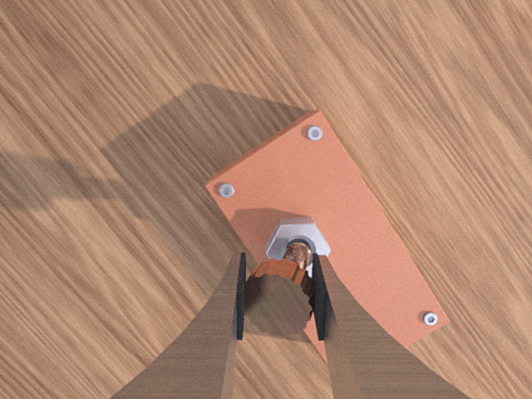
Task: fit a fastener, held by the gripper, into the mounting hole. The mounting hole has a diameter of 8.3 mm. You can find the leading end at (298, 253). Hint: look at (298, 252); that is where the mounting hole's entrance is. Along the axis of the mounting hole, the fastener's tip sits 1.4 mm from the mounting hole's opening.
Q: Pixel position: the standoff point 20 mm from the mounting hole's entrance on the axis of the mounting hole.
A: (304, 273)
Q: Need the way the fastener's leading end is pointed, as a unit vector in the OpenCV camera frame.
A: [0.28, -0.36, 0.89]
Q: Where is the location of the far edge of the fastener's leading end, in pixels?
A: (302, 263)
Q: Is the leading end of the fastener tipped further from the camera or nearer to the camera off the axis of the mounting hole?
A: nearer
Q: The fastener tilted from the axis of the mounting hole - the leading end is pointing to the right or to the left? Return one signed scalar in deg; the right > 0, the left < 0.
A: 19
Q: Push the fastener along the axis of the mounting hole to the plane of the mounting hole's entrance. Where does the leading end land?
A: (298, 251)
